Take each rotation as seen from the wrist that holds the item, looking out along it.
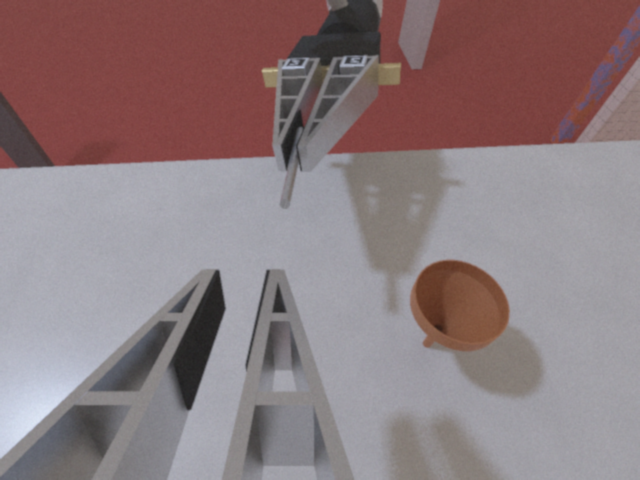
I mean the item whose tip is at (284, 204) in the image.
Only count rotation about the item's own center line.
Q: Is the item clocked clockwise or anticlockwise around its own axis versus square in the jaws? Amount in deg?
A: Anticlockwise, 22°
